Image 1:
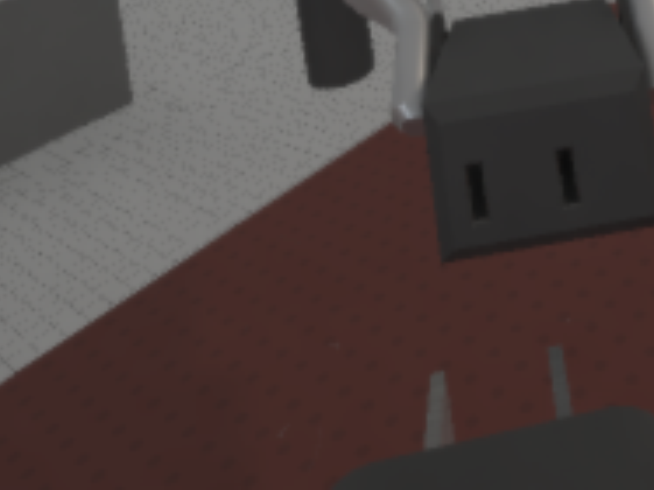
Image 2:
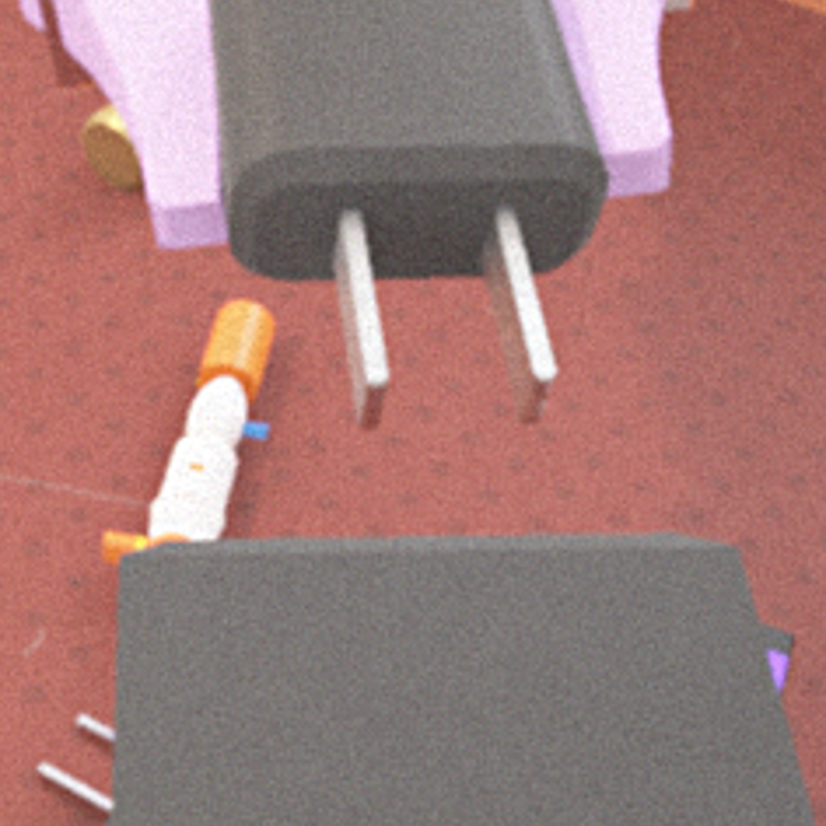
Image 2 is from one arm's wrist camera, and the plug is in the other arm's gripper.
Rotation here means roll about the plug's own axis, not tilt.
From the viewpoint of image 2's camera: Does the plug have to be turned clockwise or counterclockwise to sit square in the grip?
Counterclockwise
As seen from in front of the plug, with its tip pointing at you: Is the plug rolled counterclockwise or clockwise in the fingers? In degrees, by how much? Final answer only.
Clockwise, 10°
